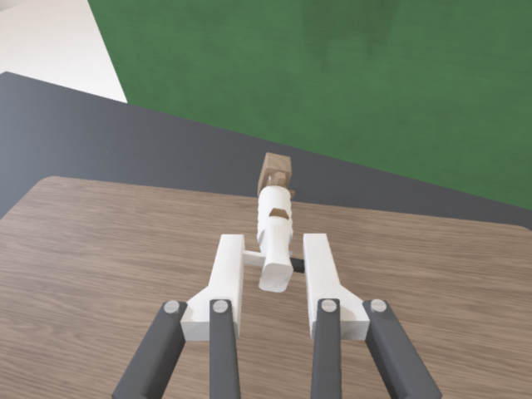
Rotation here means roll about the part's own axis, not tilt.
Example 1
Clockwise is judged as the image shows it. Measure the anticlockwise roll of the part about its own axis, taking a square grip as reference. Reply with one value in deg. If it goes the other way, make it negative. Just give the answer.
-14
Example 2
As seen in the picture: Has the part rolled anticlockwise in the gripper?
No
